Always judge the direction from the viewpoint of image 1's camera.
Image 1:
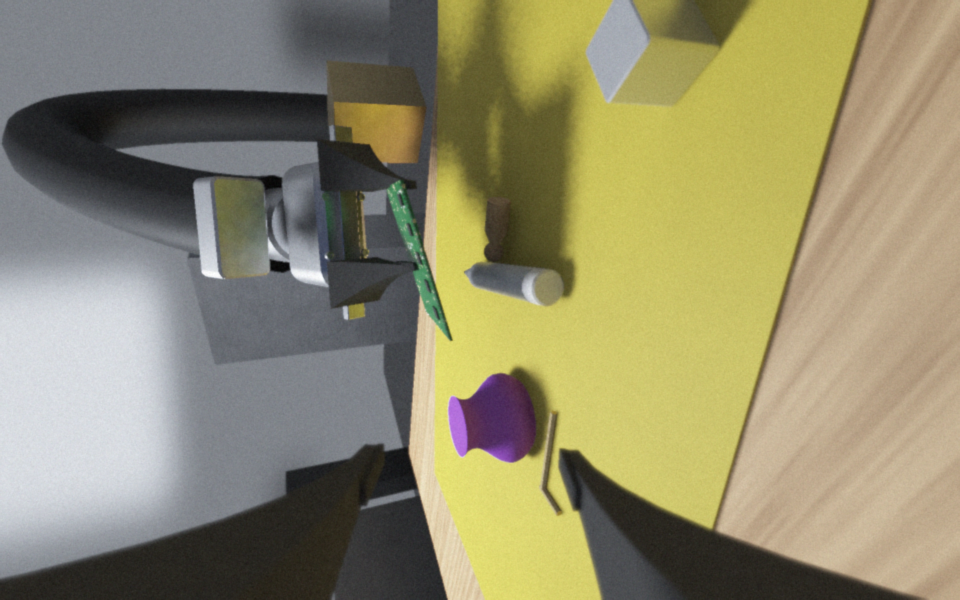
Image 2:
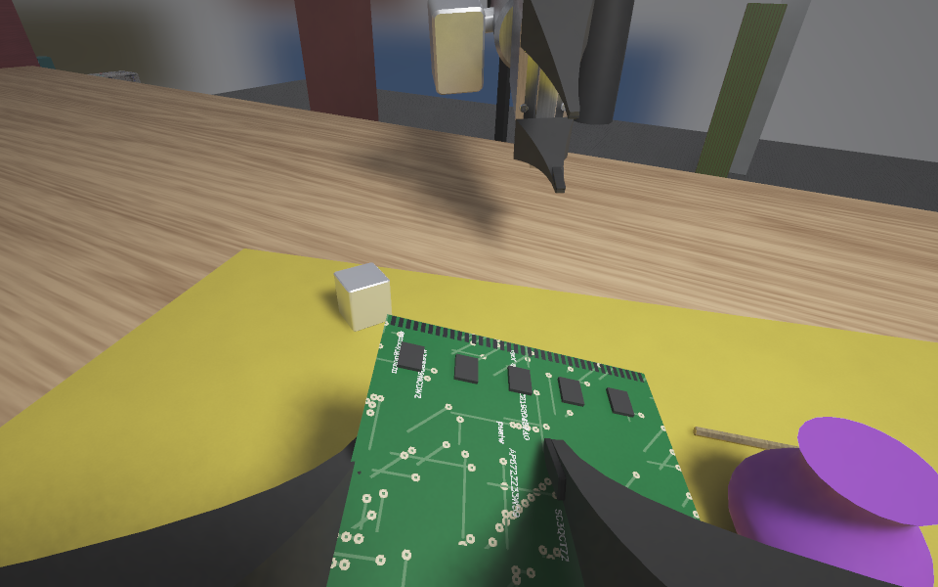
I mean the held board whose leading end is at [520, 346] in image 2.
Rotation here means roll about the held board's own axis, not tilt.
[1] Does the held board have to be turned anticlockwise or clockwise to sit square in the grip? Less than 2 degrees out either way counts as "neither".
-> Clockwise
